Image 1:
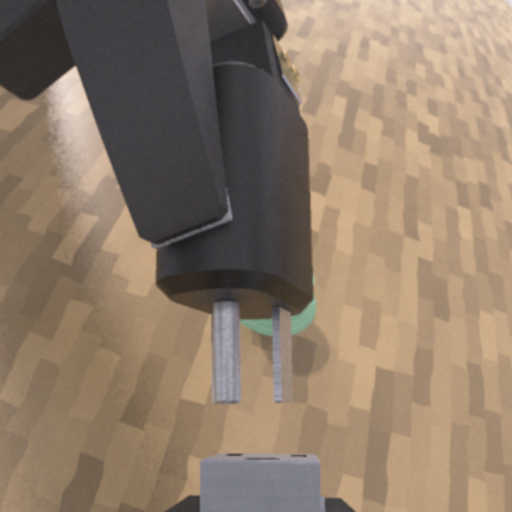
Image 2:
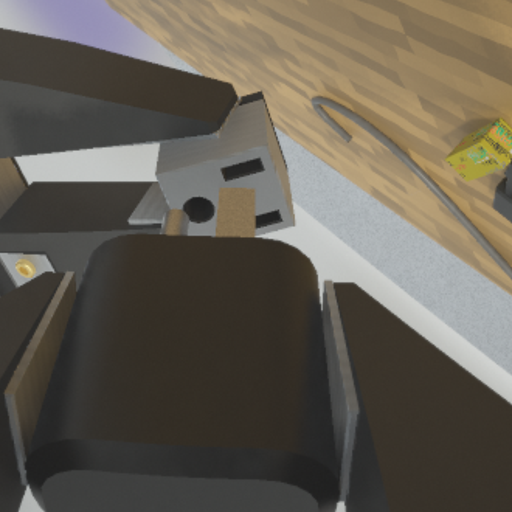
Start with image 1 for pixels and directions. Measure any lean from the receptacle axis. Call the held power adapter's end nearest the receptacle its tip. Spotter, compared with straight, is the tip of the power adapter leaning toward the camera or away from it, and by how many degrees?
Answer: Away from the camera, 1.8°
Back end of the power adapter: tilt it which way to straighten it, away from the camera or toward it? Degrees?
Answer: Away from the camera, 1.8°
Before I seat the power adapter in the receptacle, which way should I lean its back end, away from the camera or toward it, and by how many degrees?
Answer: Away from the camera, by 1.8 degrees.
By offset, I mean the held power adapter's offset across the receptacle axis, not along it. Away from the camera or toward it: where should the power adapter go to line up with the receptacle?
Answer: Away from it
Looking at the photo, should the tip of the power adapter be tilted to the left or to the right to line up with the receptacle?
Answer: To the left.
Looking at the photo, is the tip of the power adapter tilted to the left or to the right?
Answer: To the right.
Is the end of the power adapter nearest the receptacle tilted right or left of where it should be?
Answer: right
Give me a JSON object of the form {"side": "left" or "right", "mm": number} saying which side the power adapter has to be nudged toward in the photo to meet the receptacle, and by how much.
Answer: {"side": "right", "mm": 4}
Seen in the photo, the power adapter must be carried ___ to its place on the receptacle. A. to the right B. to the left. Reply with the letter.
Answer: A
